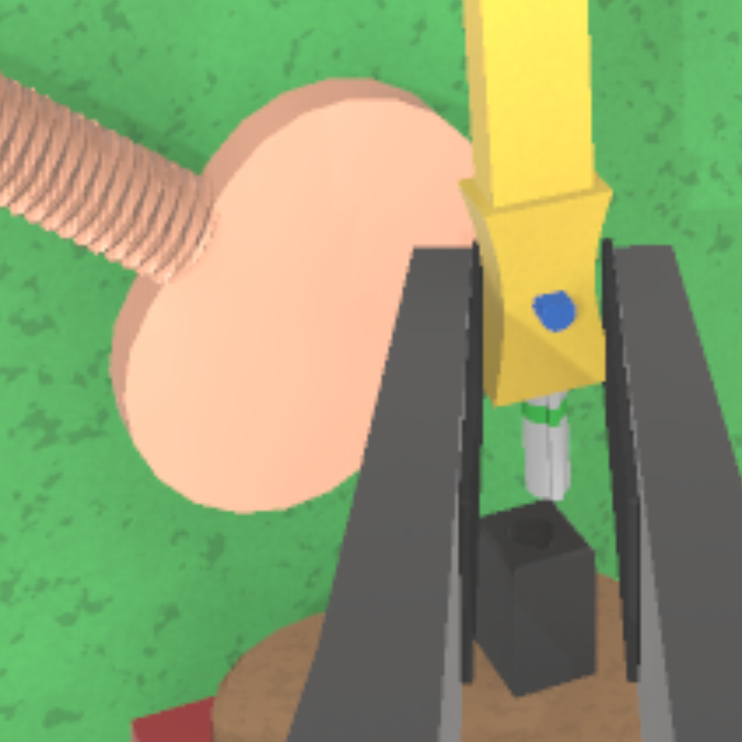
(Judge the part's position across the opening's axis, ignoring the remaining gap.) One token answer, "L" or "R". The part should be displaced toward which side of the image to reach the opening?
L
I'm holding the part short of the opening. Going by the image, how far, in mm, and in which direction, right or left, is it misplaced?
1.4 mm, right
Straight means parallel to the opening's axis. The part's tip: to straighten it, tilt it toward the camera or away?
Toward, by 2.4°.
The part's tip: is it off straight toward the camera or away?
Away, by 2.4°.
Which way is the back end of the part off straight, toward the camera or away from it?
Toward the camera, by 2.4°.
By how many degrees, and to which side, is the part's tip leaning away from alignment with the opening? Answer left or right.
2.1 degrees, right
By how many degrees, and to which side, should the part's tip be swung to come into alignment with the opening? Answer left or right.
2.1 degrees, left
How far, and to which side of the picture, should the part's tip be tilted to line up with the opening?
2.1° to the left
